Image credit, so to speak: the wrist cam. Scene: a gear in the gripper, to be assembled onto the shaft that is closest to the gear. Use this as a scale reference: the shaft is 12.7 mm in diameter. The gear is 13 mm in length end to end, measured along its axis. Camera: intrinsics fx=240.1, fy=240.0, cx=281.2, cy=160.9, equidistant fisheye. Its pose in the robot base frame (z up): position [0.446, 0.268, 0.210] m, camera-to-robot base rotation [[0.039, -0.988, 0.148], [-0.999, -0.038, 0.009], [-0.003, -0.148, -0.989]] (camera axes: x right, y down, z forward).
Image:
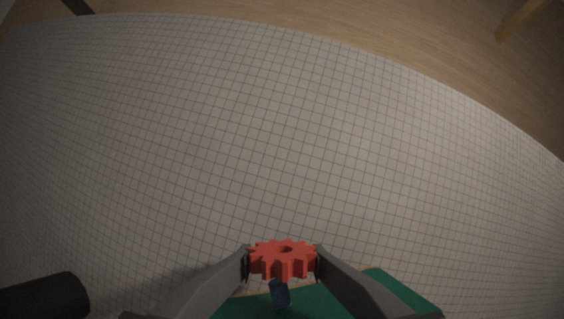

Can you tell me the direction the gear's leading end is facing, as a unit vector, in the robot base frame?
[-0.99, -0.04, -0.15]
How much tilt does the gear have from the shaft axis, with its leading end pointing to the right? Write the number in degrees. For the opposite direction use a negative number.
-11
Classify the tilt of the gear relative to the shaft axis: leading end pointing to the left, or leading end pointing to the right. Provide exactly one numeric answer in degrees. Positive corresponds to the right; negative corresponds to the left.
-11
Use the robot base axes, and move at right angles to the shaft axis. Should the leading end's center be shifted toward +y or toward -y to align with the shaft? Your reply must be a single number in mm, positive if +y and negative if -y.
5.6
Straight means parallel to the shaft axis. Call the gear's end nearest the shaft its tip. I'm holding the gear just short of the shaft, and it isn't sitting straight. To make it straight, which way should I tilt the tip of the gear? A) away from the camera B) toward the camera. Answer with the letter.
B
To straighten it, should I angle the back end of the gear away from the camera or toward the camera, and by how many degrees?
Away from the camera, 10 degrees
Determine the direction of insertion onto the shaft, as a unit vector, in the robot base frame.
[-0.97, -0.25, 0.00]
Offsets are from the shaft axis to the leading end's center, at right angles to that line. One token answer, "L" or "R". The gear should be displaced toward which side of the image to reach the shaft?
L
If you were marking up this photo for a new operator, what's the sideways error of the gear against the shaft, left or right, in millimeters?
Right, 5.6 mm
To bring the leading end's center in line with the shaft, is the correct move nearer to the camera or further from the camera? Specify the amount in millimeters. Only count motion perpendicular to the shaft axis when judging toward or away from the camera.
2.8 mm further
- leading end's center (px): x=282, y=266
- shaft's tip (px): x=276, y=280
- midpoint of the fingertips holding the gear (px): x=281, y=256
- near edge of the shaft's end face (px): x=277, y=282
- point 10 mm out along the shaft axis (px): x=273, y=266
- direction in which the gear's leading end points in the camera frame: [0.00, 1.00, 0.00]
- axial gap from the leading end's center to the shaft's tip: 9.7 mm
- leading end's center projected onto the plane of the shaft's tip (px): x=285, y=279
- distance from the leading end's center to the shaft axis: 6.2 mm
